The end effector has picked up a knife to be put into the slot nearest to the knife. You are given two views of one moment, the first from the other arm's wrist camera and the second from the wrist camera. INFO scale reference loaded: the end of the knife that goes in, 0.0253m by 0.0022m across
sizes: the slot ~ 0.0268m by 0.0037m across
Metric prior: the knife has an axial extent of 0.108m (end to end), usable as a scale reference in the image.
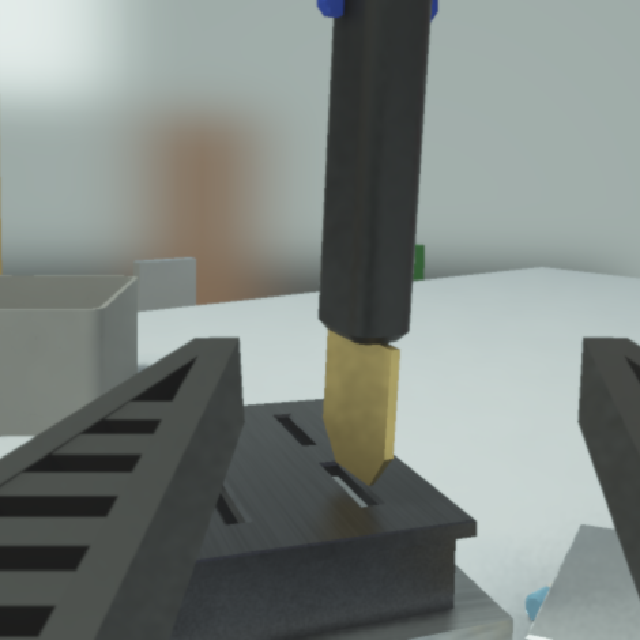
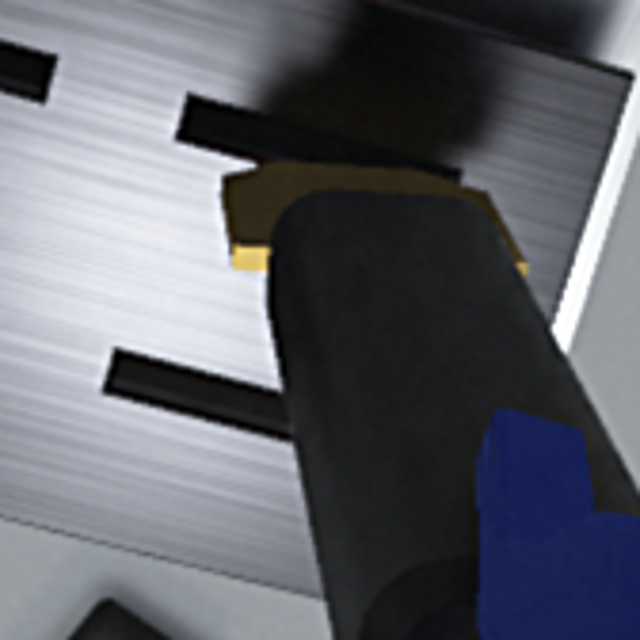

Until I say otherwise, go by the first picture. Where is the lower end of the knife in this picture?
(354, 473)
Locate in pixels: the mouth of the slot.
(350, 482)
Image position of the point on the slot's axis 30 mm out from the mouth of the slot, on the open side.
(352, 344)
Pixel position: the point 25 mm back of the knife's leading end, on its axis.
(360, 359)
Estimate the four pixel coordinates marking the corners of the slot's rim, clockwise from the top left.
(322, 463), (338, 461), (380, 502), (363, 505)
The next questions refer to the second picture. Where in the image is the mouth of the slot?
(319, 155)
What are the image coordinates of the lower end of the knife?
(346, 171)
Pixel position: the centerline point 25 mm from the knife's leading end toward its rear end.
(374, 247)
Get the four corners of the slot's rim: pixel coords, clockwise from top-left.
(192, 101), (455, 175), (444, 209), (182, 136)
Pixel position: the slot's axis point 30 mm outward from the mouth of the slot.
(320, 241)
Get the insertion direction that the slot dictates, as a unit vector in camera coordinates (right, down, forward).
[-0.07, -0.24, 0.97]
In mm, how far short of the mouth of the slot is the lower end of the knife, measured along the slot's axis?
2.9 mm
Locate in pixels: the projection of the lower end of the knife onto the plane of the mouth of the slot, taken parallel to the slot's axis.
(346, 164)
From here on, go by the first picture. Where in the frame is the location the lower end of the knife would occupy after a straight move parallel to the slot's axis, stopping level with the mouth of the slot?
(353, 486)
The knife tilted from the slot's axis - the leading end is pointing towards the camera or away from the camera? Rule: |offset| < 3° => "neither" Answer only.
Away
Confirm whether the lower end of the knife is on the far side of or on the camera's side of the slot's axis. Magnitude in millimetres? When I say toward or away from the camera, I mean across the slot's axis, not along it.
2.6 mm to the camera's side
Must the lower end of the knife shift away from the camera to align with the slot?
Yes
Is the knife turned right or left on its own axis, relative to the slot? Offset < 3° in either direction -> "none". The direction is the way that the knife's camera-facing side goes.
Right
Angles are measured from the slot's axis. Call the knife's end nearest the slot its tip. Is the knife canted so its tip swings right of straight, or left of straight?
Left
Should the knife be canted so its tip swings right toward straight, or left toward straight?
Right
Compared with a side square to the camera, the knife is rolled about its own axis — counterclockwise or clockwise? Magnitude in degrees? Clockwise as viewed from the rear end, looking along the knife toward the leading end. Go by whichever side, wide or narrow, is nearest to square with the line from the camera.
32° counterclockwise
